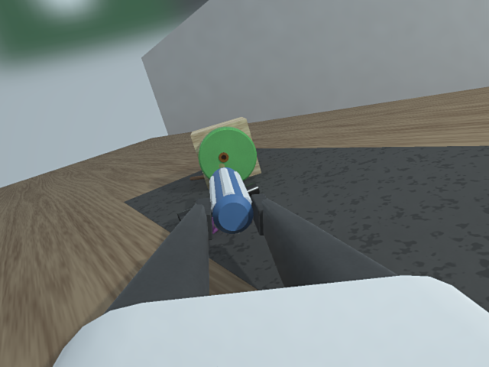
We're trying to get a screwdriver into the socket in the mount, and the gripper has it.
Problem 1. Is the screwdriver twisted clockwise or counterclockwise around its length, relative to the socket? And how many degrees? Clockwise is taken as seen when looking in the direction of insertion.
Can't tell exactly from this view: somewhere between 44 deg clockwise and 1 deg clockwise. I'd look again from closer, or from another side.
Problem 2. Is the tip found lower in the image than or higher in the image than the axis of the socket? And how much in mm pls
lower, 1 mm
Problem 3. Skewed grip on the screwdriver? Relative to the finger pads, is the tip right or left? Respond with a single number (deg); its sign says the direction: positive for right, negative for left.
0
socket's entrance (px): (223, 157)
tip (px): (221, 166)
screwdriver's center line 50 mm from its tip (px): (224, 178)
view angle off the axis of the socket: 10 deg
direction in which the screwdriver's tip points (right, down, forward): [-0.11, -0.24, 0.96]
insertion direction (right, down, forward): [-0.11, -0.24, 0.96]
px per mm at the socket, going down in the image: 0.9
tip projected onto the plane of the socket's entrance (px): (219, 158)
